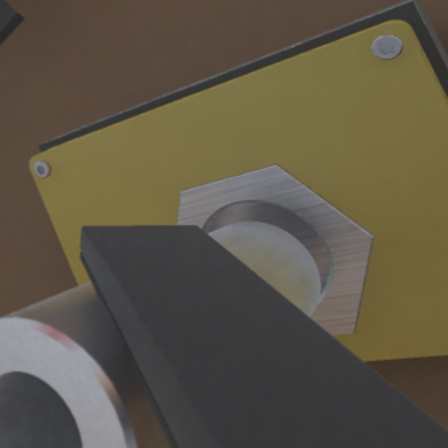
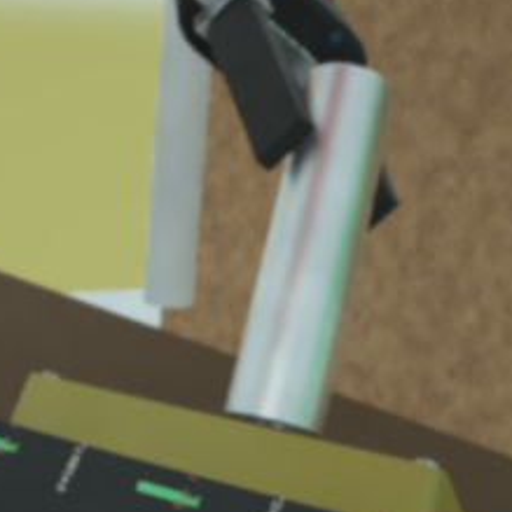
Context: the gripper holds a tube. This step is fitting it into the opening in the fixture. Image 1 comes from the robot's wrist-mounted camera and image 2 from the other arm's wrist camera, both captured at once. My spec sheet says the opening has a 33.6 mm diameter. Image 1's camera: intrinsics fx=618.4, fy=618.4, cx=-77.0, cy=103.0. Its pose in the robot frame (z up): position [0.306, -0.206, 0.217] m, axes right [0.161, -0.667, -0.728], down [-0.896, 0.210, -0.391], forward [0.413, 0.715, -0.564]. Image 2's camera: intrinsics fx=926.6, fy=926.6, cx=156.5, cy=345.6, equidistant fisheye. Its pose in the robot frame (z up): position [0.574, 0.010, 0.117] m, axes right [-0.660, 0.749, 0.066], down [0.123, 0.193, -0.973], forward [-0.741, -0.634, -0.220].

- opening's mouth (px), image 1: (261, 258)
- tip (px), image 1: (256, 276)
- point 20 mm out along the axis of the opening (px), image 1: (245, 284)
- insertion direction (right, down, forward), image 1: [0.63, -0.16, 0.76]
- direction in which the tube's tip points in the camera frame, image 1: [0.67, 0.02, 0.74]
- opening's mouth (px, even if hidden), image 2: (261, 468)
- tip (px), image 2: (272, 424)
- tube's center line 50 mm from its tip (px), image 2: (309, 268)
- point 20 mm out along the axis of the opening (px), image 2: (282, 407)
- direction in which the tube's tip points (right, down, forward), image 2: [-0.25, 0.96, -0.15]
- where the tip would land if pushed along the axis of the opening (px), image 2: (257, 467)
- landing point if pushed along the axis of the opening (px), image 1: (267, 258)
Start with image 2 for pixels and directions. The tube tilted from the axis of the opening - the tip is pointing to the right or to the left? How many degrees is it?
right, 5°
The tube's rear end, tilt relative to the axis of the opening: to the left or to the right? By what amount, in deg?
left, 5°
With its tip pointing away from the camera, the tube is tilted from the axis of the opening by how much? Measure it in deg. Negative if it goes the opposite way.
9
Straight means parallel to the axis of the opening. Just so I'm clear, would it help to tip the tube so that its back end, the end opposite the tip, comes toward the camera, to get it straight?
No
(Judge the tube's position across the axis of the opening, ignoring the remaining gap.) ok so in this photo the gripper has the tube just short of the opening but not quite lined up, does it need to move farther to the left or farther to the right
farther to the right
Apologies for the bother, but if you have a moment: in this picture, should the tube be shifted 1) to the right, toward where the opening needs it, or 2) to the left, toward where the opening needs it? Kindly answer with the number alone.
1
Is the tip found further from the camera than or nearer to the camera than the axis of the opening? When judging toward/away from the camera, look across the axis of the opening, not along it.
further
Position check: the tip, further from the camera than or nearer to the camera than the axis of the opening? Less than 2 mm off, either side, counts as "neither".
neither
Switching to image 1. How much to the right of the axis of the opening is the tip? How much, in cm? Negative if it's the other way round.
0.13
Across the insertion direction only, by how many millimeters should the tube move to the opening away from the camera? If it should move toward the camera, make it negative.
+0.9 mm
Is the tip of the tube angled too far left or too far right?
Too far right
